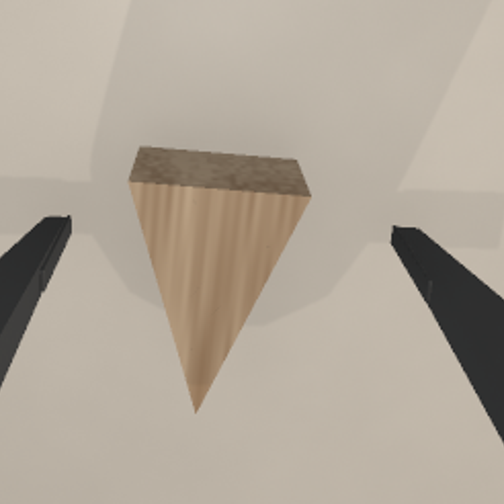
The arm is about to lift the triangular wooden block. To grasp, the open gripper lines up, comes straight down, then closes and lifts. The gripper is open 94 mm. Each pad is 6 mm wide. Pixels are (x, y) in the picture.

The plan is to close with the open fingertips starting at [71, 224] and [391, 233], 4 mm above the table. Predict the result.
It's held firmly, and lifts cleanly.
